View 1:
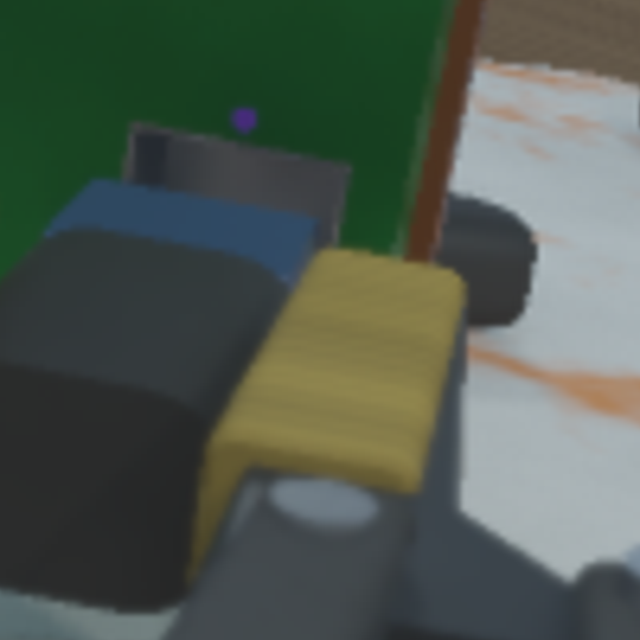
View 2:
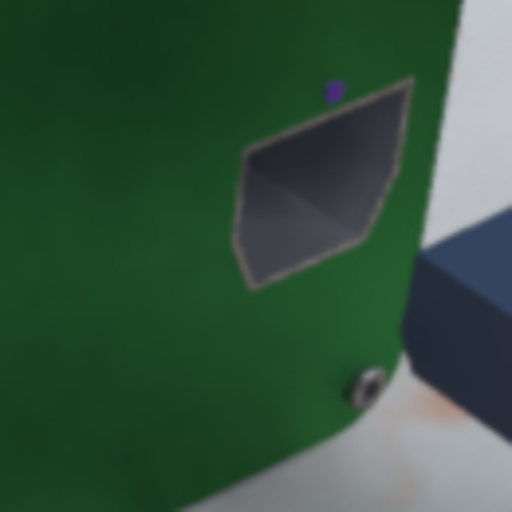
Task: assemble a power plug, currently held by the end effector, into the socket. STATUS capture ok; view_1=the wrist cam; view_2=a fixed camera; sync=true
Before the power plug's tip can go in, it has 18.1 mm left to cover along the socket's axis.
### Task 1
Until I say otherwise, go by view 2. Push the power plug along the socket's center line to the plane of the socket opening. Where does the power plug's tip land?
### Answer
[325, 185]
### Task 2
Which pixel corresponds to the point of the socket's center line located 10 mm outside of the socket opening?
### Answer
[400, 241]
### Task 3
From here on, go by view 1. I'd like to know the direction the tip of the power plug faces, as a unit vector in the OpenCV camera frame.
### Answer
[-0.03, -0.38, 0.92]
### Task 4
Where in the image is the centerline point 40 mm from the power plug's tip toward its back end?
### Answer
[71, 483]
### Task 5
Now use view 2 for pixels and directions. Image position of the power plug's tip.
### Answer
[477, 280]
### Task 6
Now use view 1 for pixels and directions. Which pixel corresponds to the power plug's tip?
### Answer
[194, 282]
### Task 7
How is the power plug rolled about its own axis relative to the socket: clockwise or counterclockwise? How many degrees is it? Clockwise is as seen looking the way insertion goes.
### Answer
counterclockwise, 0.9 degrees
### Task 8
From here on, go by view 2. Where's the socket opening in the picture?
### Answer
[318, 190]
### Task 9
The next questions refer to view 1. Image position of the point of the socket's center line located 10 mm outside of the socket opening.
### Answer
[204, 258]
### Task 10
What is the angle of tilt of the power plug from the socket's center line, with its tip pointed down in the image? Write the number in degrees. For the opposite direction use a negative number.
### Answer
-3.0
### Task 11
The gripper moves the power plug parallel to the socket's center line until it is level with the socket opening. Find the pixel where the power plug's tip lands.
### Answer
[234, 231]
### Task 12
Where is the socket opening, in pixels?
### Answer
[225, 231]
